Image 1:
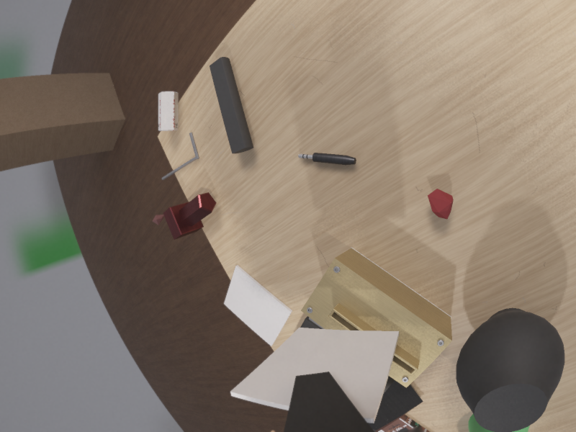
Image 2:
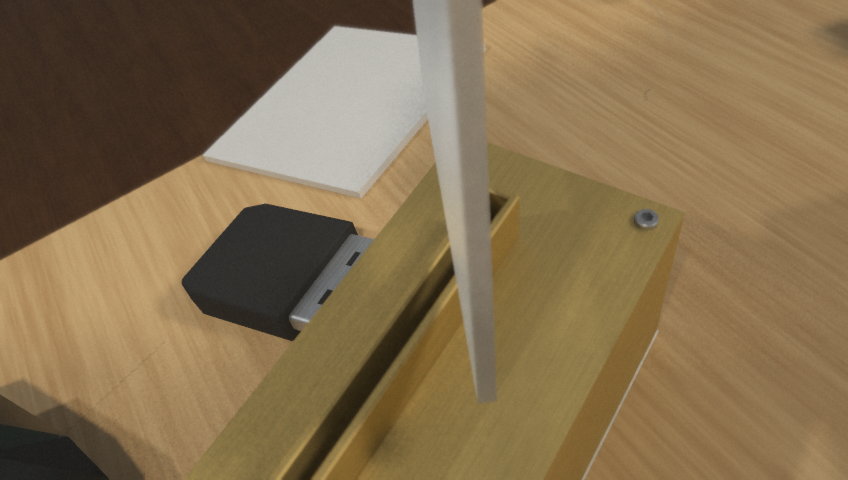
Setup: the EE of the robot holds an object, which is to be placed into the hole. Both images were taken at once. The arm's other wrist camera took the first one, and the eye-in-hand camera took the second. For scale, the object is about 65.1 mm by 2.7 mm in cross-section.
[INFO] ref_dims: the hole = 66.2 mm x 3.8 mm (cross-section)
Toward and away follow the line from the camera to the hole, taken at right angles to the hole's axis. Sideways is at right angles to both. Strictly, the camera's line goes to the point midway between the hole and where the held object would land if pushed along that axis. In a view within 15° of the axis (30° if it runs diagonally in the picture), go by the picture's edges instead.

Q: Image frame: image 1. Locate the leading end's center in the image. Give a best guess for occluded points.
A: (346, 331)
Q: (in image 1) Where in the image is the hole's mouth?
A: (373, 344)
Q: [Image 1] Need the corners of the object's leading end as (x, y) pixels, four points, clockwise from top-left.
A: (299, 327), (398, 330), (398, 334), (299, 330)
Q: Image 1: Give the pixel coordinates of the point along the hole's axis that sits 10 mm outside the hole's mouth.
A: (369, 351)
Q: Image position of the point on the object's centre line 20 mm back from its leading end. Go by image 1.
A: (337, 347)
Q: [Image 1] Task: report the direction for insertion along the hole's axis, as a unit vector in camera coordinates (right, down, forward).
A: [0.48, -0.07, 0.88]
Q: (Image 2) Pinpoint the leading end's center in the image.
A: (454, 224)
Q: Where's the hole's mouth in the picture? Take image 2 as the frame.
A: (399, 331)
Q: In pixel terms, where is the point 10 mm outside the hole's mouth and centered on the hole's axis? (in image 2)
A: (394, 293)
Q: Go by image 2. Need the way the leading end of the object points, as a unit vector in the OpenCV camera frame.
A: [0.08, 0.61, 0.79]
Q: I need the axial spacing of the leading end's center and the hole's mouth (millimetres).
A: 6.4
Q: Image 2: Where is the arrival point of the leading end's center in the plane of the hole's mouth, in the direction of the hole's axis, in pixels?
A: (456, 249)
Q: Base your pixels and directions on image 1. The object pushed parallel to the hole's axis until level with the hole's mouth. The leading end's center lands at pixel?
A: (349, 327)
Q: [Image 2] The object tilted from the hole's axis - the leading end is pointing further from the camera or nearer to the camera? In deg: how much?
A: 2° further
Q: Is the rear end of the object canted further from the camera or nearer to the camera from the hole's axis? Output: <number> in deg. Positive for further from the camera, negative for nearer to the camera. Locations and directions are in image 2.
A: -2
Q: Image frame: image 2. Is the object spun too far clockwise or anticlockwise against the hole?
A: anticlockwise
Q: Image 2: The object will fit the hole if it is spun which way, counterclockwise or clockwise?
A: clockwise
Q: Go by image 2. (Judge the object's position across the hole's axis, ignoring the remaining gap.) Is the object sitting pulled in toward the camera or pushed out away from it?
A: Pushed out away from the camera, 15.4 mm.
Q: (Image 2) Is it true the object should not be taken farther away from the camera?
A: Yes
